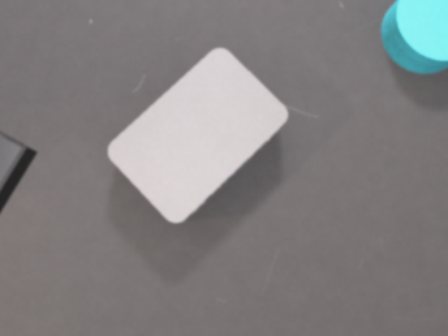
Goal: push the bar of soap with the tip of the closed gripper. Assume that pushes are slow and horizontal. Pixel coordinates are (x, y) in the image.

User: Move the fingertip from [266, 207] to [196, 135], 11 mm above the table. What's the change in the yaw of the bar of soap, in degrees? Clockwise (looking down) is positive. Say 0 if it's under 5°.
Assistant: 0
